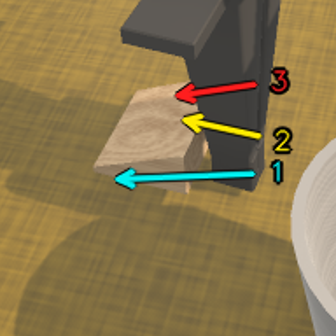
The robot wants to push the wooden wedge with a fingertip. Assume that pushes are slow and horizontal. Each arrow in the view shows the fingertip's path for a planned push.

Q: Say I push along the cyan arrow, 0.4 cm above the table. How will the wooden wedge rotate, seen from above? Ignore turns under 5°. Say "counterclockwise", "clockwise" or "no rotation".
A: clockwise
